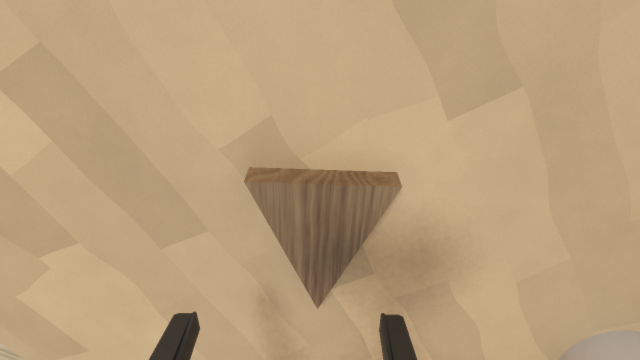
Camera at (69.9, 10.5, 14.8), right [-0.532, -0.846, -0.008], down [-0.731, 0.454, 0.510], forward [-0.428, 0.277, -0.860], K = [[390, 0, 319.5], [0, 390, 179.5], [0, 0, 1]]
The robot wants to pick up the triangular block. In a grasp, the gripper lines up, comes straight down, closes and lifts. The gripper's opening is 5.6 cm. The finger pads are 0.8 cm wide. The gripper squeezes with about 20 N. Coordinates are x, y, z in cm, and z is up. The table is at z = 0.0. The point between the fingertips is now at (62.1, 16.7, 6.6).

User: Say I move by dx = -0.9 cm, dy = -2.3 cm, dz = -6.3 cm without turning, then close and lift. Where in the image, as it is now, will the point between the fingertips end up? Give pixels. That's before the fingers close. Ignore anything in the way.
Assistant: (355, 195)

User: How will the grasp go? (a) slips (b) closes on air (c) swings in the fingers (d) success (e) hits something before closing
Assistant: e
